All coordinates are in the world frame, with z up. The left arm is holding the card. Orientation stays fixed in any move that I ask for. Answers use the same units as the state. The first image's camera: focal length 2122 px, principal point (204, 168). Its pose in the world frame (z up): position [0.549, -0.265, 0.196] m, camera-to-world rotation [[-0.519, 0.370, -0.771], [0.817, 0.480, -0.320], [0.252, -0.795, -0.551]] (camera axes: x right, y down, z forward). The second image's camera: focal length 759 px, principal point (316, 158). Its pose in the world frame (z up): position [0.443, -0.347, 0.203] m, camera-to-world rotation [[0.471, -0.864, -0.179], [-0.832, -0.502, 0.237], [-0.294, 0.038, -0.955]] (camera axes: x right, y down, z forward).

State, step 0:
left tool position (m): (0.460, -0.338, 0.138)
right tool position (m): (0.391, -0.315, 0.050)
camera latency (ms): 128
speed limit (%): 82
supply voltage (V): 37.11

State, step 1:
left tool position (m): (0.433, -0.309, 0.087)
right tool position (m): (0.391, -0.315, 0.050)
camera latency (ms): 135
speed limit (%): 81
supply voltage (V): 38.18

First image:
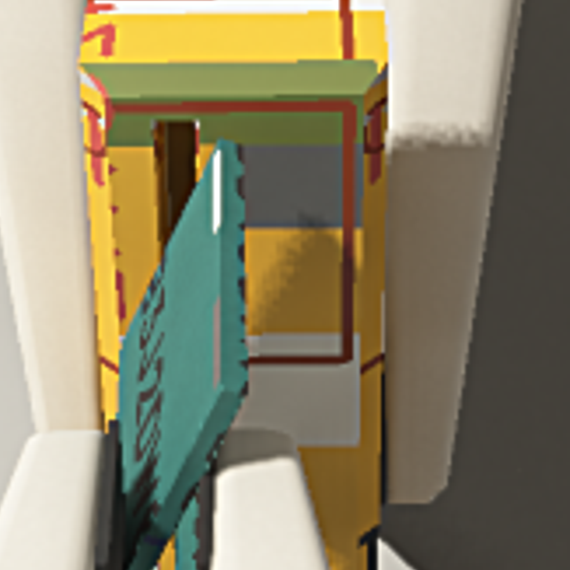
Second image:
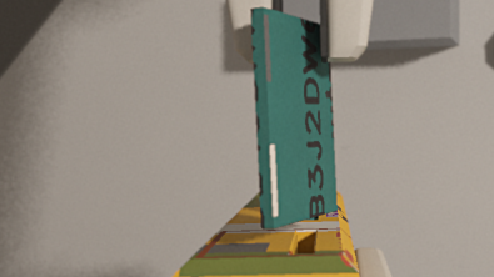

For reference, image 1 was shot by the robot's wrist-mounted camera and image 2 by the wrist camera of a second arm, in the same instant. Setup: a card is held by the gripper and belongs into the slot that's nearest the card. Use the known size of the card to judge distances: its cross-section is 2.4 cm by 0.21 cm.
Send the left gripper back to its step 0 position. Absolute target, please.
(0.460, -0.338, 0.138)
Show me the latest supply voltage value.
38.18 V
